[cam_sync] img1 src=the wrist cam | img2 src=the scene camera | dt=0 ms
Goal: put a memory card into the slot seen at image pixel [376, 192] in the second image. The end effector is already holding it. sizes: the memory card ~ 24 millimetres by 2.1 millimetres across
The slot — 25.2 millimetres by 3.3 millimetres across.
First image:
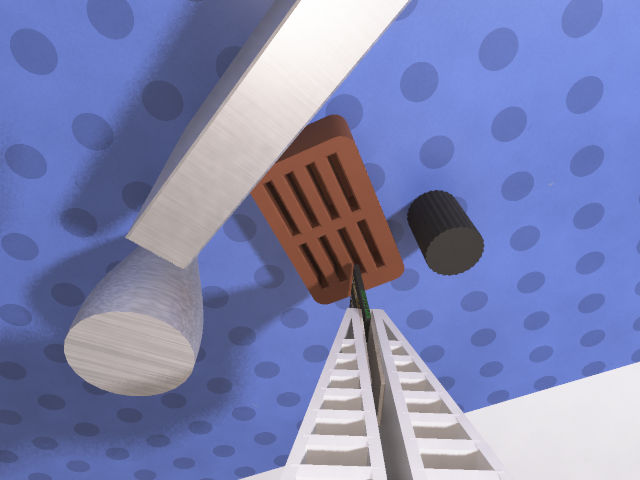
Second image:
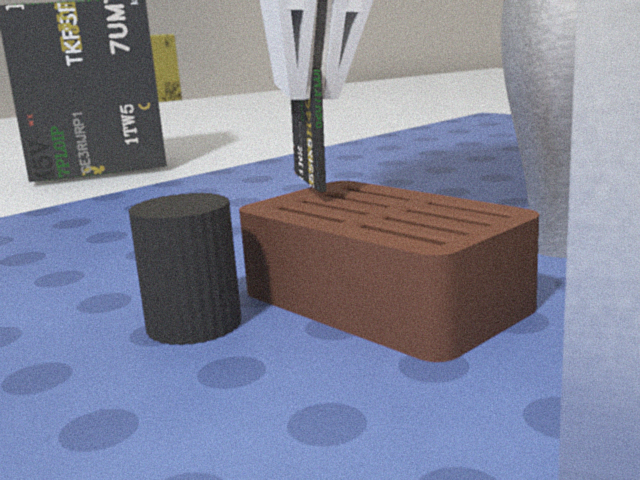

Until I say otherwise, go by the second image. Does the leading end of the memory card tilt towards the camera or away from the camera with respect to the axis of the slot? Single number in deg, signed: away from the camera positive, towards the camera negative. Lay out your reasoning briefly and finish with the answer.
If it were straight, the memory card would be seen about 77° from end-on
It's seen about 76° from end-on
Its rear end leans 77 - 76 = 1° towards the camera, so its leading end points away from the camera
Answer: 1

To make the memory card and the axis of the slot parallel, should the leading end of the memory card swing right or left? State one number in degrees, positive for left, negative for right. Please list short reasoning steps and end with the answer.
Leading end at (309, 182)
20 mm back along its center line: (306, 111)
If it were straight, that would be at (304, 111)
The difference has a component of 1.6 px right
At about 3.66 px/mm, that's 1.6 / 3.66 = 0.4 mm
Its rear end leans asin(0.4 / 20) = 1° that way, so its leading end points left
Answer: -1

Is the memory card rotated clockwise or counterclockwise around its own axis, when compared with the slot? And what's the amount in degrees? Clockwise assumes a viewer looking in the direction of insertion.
26° clockwise

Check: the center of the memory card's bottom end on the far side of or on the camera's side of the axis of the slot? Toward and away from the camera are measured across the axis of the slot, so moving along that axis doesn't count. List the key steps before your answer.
The second image: leading end at (309, 182), slot at (376, 192)
The first image: leading end at (353, 287), slot at (314, 267)
Let g be the gap along the axis, d the offset away from the second image's camera, and s the offset to the right in the second image
s ≈ -18.5 mm
In the second image it looks 3.7 mm out along the axis: 0.97 g + 0.24 d + 0.01 s = 3.7
In the first image it looks 10.0 mm out along the axis: 0.61 g + 0.72 d - 0.34 s = 10.0
Solving: g = 3.5 mm, d = 2.2 mm
Answer: far side
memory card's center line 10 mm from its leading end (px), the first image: (356, 302)
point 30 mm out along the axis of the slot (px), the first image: (319, 318)
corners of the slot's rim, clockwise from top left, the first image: (298, 246), (305, 243), (329, 287), (322, 289)
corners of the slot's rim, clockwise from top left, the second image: (340, 188), (348, 186), (415, 197), (407, 200)
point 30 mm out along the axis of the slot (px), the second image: (372, 83)
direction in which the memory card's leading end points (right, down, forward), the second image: [0.04, 0.95, 0.32]
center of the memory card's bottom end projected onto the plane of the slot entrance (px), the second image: (310, 194)
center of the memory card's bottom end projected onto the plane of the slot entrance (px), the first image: (352, 282)

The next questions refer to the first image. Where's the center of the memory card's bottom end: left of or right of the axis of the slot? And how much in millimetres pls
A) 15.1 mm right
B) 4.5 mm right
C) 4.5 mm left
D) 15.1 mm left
A

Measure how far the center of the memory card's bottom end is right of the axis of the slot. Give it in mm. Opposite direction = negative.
15.1
